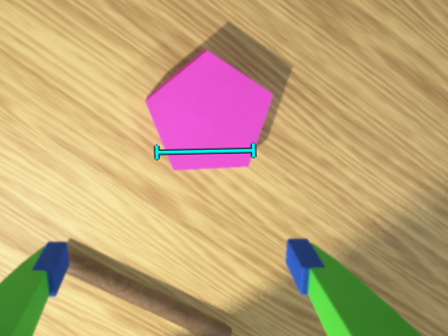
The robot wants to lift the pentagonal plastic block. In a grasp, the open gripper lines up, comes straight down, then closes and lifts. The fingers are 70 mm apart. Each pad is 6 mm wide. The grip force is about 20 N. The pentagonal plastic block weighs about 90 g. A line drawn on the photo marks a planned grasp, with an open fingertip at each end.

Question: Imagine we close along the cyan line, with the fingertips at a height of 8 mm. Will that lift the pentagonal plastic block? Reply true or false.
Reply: true
